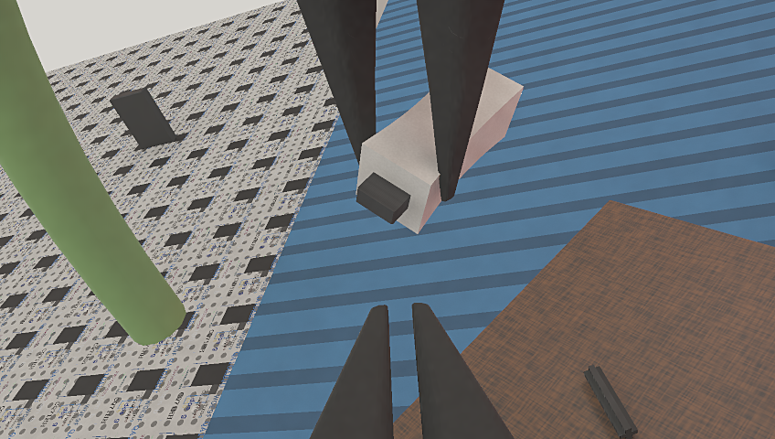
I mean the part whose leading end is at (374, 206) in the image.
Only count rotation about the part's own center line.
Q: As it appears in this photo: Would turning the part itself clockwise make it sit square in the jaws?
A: No

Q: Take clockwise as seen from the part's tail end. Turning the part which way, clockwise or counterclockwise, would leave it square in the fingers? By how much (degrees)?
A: Clockwise, 27.2°
